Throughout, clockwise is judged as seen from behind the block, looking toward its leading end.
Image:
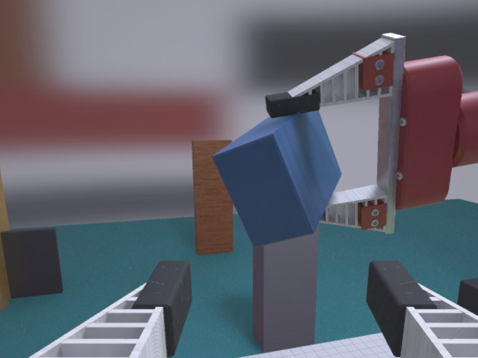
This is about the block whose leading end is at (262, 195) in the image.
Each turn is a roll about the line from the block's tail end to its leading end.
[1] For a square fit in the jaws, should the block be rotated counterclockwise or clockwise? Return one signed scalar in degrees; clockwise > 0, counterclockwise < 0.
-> -19
